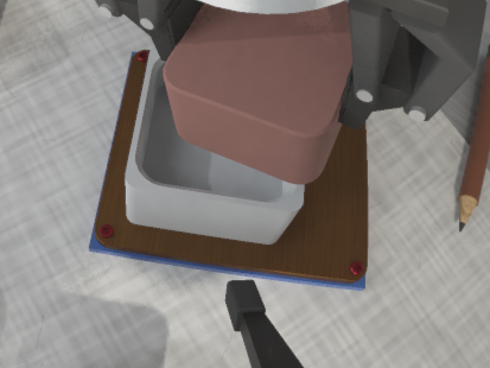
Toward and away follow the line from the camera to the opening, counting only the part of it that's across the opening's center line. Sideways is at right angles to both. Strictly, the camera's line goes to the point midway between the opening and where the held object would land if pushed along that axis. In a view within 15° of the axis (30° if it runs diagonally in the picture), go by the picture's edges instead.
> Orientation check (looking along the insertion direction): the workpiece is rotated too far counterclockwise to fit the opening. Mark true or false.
False
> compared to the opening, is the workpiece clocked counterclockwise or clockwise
clockwise
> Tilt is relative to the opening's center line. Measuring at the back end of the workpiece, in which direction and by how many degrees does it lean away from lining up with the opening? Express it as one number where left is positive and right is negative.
+11°
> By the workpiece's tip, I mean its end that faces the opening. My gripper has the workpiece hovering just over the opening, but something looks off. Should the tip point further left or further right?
Further left.
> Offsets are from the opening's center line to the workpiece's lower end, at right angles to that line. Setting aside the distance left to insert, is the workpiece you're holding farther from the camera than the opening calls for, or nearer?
Farther
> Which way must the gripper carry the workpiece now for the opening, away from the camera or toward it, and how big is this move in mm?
Toward the camera, 6.2 mm.
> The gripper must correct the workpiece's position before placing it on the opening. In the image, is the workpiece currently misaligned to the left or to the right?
To the right
